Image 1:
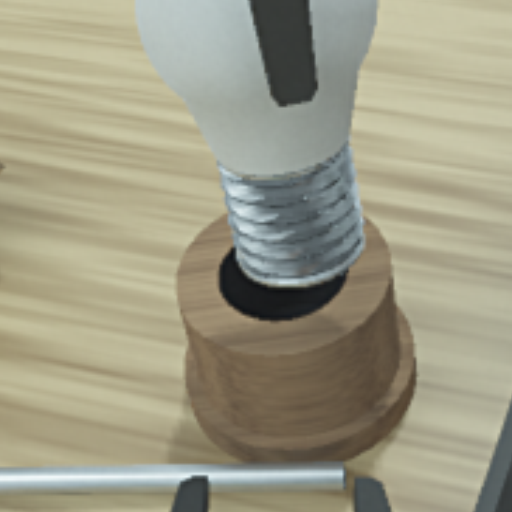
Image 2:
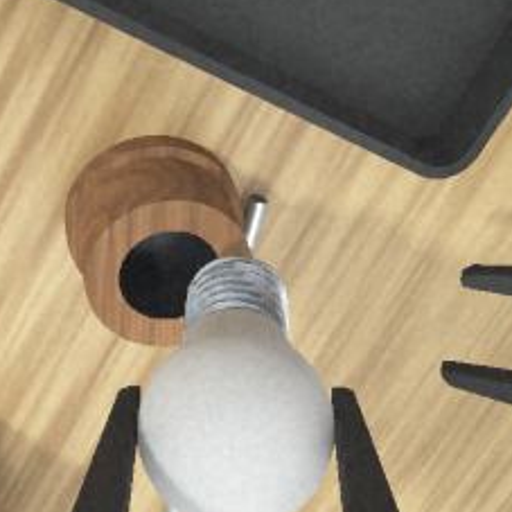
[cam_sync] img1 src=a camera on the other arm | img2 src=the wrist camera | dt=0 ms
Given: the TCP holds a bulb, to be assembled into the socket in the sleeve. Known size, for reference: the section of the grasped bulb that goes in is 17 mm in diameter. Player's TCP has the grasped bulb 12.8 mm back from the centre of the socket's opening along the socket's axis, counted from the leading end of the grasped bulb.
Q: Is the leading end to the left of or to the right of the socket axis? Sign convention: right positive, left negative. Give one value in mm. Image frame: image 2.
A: 9.9
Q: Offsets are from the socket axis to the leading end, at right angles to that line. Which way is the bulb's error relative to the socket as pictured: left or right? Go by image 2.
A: Right
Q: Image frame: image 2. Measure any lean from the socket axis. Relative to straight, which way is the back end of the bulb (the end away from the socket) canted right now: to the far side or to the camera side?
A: Camera side
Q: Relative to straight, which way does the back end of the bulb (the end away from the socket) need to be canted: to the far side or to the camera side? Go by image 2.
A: Far side
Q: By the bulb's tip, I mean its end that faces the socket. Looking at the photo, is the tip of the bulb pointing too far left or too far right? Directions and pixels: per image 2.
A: It's pointing too far right.
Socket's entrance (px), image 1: [282, 271]
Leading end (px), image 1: [302, 251]
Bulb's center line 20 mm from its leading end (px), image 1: [277, 116]
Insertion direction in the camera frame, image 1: [0.13, 0.69, 0.71]
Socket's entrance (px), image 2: [170, 276]
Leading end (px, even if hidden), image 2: [236, 295]
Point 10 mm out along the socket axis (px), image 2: [178, 306]
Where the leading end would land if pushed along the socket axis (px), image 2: [222, 258]
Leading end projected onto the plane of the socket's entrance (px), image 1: [313, 317]
